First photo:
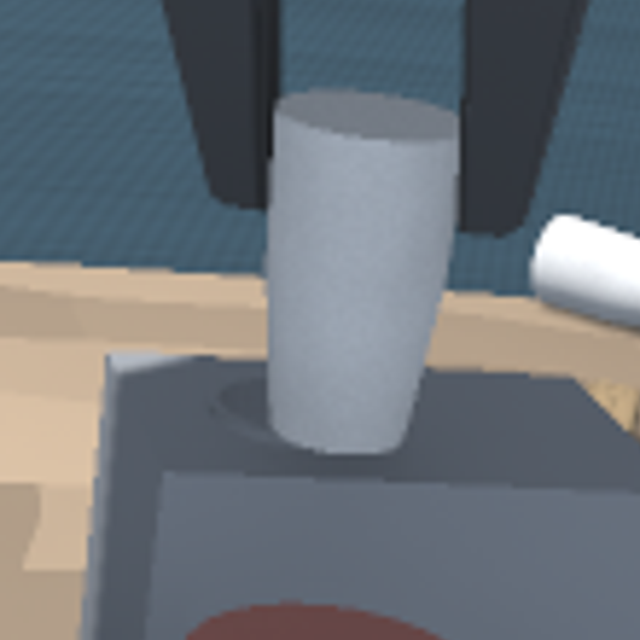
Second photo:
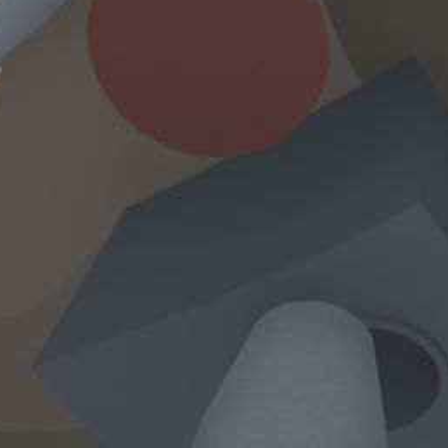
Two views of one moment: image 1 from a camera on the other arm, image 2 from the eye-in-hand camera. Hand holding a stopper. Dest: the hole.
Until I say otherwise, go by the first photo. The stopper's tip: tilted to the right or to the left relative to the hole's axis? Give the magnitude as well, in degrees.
0.7 deg right
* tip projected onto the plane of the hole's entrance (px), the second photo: [311, 346]
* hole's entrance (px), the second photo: [360, 384]
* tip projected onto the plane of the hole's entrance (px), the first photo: [336, 432]
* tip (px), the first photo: [337, 427]
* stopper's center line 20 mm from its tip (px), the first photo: [355, 276]
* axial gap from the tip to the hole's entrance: 0.7 mm
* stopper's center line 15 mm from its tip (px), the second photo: [298, 419]

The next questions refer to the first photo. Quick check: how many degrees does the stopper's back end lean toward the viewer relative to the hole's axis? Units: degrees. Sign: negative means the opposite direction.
3.3
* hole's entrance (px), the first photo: [304, 406]
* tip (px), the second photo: [311, 349]

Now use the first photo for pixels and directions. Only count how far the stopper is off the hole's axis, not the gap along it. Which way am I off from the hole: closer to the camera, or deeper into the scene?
Closer to the camera.

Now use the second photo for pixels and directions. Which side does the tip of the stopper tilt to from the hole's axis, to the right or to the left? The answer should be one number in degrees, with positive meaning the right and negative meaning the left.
0.5
